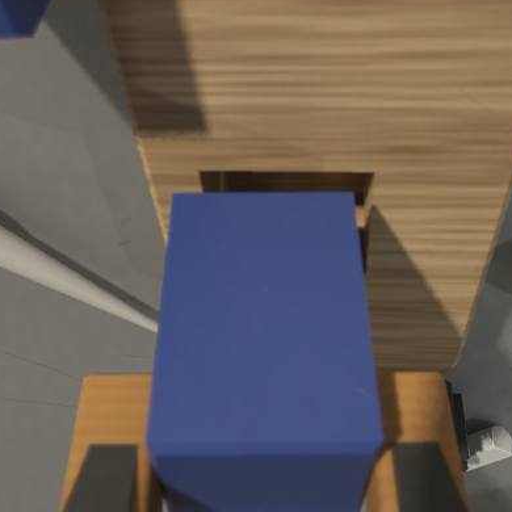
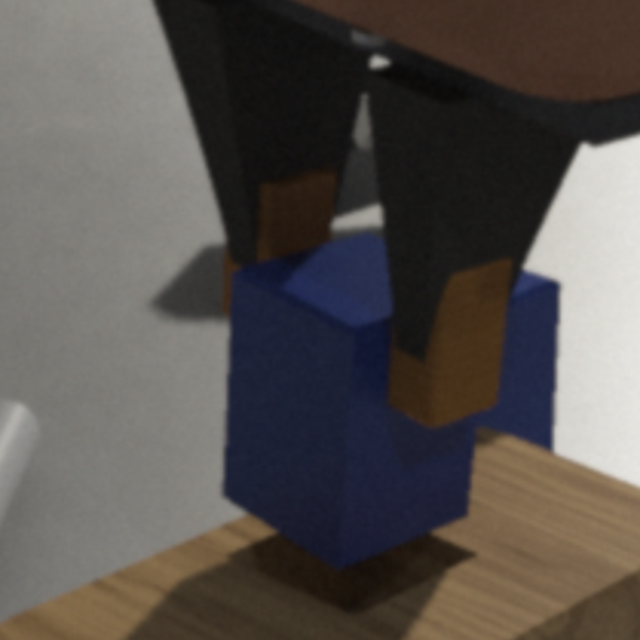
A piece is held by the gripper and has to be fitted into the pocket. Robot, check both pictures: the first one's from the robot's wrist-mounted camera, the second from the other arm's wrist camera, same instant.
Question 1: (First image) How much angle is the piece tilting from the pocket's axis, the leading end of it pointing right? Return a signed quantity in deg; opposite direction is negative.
-4
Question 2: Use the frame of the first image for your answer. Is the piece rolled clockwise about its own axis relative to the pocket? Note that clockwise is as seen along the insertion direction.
Yes
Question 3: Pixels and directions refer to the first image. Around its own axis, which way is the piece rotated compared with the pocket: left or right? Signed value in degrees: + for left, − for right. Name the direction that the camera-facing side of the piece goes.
-4
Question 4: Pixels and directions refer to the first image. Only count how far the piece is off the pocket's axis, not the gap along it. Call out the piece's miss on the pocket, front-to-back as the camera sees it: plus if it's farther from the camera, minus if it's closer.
-2 mm
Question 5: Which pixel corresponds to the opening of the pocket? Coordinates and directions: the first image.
[288, 226]
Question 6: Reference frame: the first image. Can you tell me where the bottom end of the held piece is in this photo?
[263, 242]
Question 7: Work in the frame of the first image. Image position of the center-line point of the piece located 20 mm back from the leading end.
[263, 360]
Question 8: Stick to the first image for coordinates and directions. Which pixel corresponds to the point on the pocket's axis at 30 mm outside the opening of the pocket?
[278, 405]
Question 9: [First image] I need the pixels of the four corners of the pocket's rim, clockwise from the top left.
[198, 170], [374, 171], [366, 273], [218, 270]
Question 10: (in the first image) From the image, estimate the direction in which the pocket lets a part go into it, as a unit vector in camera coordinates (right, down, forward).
[0.07, -0.76, 0.65]
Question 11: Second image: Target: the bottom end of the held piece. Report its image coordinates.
[345, 511]
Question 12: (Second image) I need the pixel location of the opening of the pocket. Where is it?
[352, 554]
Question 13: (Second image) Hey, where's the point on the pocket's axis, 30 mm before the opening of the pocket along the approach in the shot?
[354, 362]
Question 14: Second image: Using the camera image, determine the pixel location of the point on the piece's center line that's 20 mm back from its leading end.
[353, 387]
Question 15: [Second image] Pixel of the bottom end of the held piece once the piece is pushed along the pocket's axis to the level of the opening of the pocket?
[345, 541]
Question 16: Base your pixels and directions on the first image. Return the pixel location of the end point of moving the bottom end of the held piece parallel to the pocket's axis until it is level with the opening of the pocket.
[265, 217]
